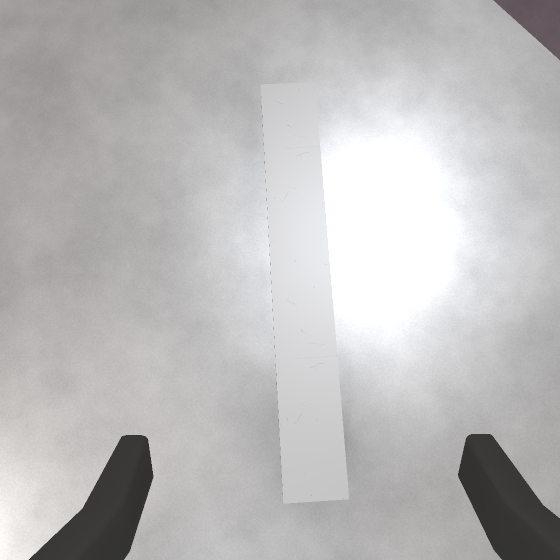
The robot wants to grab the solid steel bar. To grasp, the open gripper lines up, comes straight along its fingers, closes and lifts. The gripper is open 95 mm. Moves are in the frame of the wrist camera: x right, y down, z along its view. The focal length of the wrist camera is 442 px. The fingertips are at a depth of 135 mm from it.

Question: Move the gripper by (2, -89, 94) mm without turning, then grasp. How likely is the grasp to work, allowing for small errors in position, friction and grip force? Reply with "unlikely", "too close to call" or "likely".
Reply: unlikely
